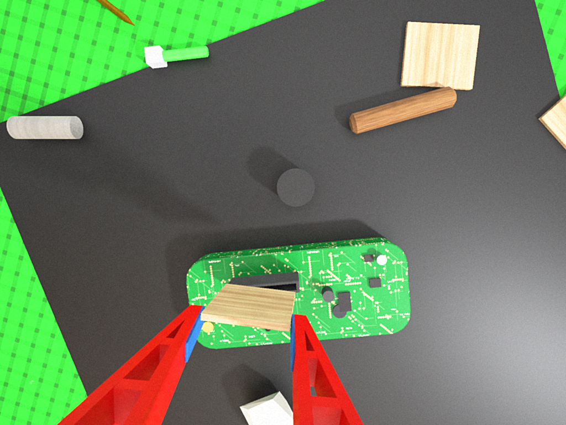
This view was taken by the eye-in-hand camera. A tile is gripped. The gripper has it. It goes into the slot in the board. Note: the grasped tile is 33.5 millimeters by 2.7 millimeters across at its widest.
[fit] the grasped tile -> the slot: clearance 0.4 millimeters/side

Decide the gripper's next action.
Swing the tile's rear end 3.1 degrees right, pivoting on its leading end. Roll it 11.5 degrees counterclockwise, as seen from its rear end. Move the tile 1.1 mm right and 3.1 mm farther from the camera. Then guide it straight in.

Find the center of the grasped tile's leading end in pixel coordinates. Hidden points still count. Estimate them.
(260,290)

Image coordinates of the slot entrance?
(262,289)

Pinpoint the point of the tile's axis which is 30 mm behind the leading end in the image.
(249,313)

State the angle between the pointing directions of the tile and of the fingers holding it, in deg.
9.8 degrees

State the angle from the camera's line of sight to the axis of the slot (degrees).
18.7 degrees

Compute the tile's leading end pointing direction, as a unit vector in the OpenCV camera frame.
[0.08, -0.09, 0.99]

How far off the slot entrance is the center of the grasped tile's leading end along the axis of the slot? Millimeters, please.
10.9 mm

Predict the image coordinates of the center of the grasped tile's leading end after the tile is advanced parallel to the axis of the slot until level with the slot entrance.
(262,283)
